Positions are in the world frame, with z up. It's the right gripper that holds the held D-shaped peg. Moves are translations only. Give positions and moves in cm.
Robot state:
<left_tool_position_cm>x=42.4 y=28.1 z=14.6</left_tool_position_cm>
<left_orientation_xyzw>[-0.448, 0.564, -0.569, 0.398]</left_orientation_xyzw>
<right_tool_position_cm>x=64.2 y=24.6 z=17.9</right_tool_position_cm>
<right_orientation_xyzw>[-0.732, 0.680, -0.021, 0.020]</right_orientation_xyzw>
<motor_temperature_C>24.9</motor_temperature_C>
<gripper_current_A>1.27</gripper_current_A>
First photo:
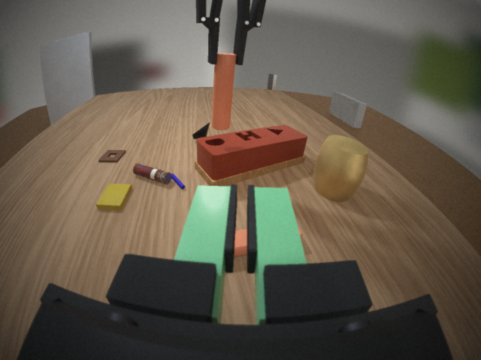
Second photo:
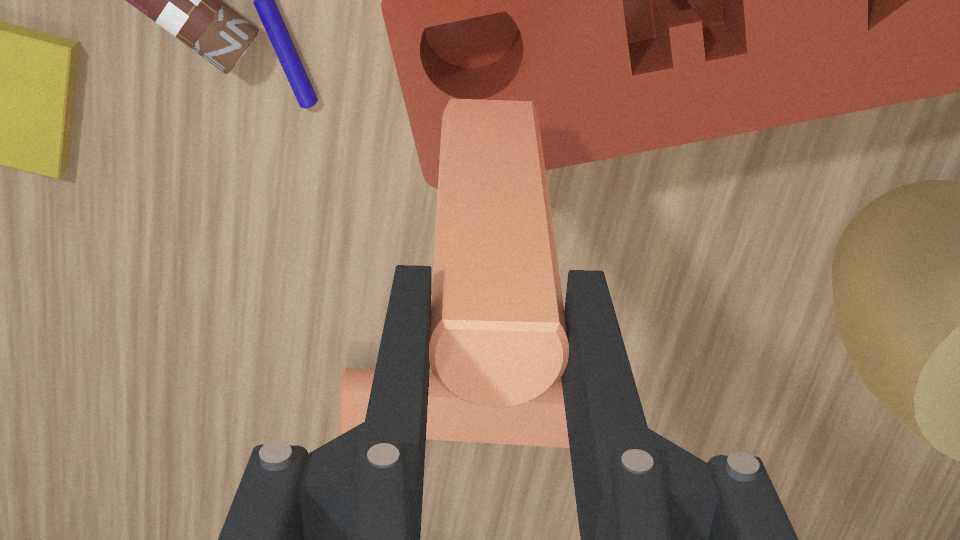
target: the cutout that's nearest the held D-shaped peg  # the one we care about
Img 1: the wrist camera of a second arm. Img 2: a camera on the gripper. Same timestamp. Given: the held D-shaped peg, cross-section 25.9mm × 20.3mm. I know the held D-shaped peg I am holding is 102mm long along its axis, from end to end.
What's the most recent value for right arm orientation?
[-0.732, 0.680, -0.021, 0.020]
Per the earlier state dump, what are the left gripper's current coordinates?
x=42.4 y=28.1 z=14.6
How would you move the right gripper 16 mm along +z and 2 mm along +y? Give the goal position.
x=64.2 y=24.8 z=19.5
